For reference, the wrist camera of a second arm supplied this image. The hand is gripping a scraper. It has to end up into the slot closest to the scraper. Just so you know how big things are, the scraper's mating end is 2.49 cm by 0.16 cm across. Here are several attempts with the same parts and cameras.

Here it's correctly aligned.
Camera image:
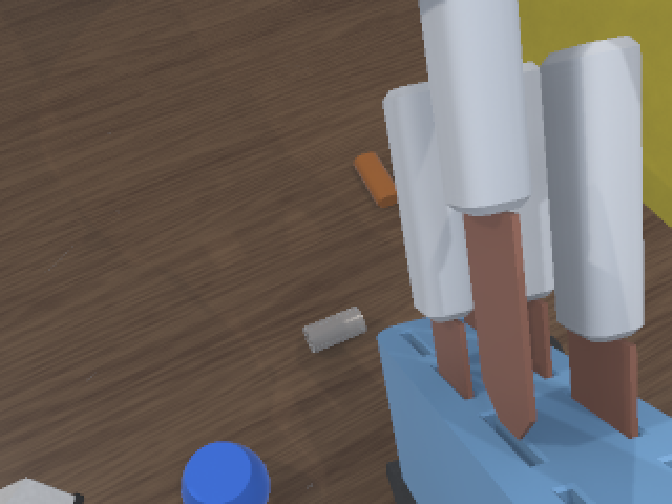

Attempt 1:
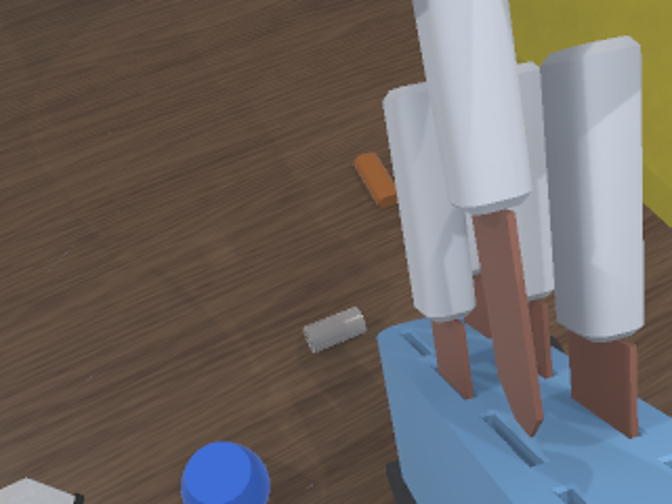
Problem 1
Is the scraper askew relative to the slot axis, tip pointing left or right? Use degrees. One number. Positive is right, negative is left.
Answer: 2.9

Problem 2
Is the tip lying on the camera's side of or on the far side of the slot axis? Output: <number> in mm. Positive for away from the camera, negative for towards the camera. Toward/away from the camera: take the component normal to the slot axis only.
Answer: -0.2

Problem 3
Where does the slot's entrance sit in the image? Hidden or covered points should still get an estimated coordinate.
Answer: (511, 435)

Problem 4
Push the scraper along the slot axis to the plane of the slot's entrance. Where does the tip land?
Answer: (524, 434)

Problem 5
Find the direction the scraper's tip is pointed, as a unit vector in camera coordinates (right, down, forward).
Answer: [0.23, 0.90, 0.36]

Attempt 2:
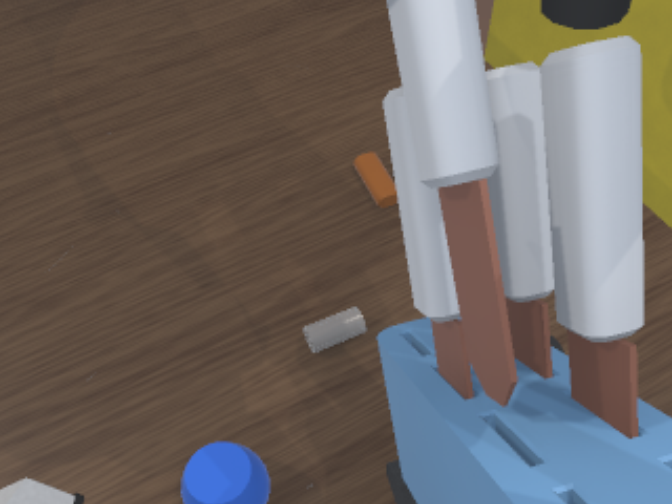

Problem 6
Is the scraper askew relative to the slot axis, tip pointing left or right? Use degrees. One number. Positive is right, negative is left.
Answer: 3.0

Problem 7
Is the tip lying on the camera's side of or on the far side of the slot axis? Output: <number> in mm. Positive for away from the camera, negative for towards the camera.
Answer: 6.4

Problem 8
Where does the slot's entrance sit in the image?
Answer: (511, 435)

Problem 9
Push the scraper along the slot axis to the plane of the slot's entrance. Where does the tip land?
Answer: (498, 423)

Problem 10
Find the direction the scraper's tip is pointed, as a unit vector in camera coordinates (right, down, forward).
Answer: [0.22, 0.93, 0.28]

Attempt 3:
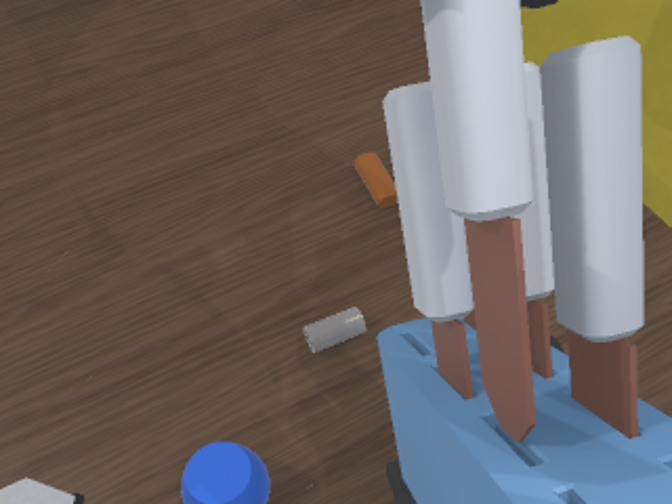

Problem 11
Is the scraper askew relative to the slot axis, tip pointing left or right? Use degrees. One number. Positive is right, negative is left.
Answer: -0.4

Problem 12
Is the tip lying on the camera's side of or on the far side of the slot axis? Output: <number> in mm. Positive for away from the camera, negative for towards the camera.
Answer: 0.6

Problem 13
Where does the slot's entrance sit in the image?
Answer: (511, 435)

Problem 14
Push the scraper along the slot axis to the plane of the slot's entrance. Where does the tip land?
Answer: (510, 434)

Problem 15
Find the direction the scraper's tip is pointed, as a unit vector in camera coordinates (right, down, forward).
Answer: [0.17, 0.91, 0.37]

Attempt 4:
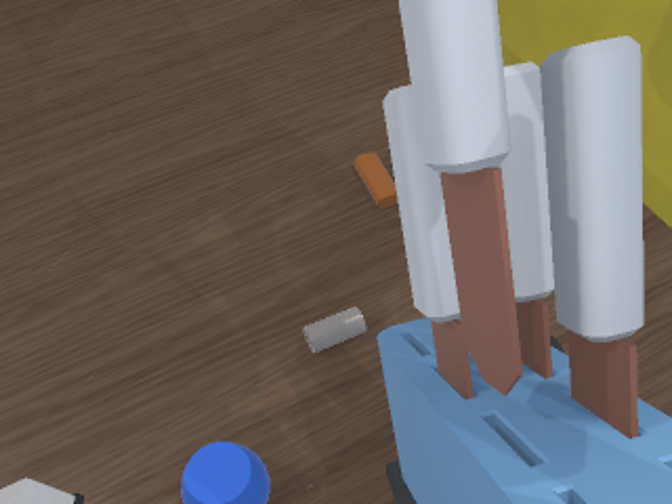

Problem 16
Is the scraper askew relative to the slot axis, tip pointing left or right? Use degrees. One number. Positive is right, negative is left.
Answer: 0.8

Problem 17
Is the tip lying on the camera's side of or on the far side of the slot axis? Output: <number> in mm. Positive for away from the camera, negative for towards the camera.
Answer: 6.2

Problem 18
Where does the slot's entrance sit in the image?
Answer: (511, 435)

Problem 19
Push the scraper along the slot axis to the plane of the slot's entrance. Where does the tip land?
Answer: (499, 423)

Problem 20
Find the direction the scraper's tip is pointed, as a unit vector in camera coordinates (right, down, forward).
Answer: [0.20, 0.89, 0.40]

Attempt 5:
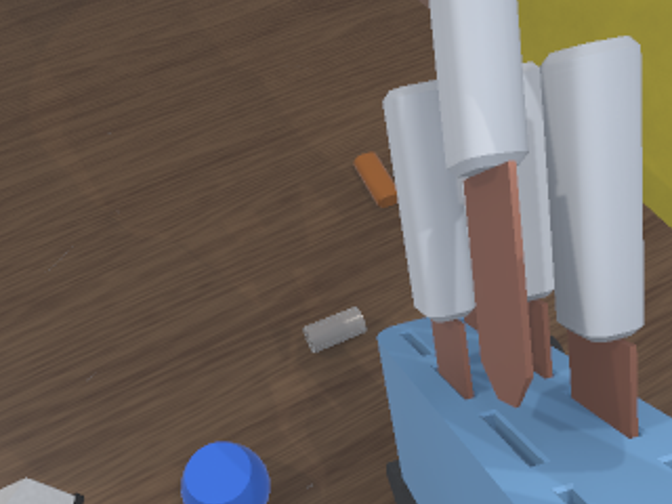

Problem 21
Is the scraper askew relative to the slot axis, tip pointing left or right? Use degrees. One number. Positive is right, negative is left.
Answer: -0.6

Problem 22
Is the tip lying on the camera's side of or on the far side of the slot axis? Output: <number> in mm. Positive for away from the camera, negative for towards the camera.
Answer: -0.2

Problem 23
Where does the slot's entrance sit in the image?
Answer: (511, 435)

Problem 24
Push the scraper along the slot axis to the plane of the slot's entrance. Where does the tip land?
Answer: (511, 435)

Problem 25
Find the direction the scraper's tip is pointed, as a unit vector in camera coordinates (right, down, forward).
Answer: [0.13, 0.98, 0.18]

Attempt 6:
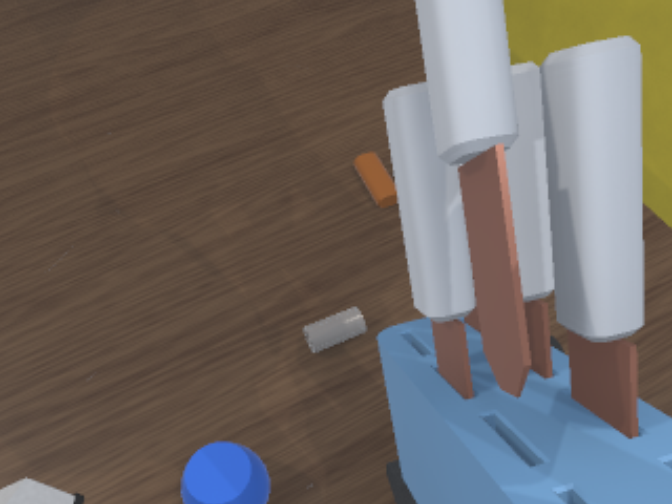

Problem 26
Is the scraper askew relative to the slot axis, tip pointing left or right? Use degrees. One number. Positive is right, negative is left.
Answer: 1.8

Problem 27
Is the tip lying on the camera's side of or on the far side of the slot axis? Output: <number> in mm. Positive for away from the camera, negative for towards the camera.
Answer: -2.0

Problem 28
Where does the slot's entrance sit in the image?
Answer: (511, 435)

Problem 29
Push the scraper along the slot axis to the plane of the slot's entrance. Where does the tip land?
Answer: (514, 439)

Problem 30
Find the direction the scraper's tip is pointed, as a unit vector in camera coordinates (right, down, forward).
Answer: [0.17, 0.97, 0.17]

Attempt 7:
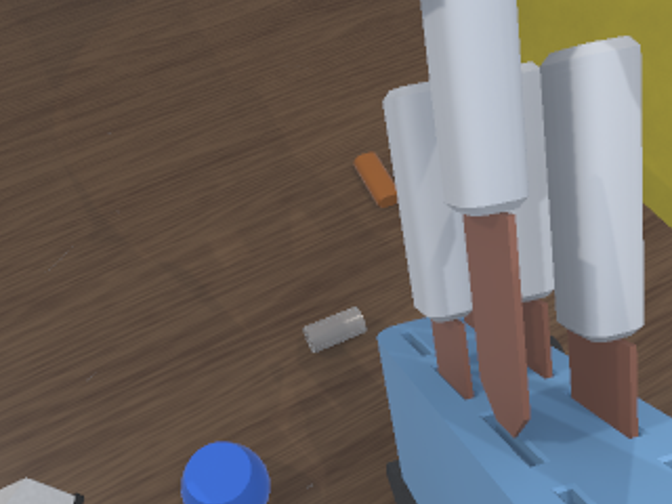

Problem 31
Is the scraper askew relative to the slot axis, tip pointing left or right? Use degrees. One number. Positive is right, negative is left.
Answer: -0.6

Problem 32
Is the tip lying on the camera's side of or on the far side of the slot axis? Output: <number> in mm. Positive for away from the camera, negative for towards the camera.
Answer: 1.9

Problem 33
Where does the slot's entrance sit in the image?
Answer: (511, 435)

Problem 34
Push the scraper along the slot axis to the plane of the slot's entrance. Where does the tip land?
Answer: (506, 431)

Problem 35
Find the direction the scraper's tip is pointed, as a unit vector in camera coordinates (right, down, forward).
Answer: [0.17, 0.92, 0.37]
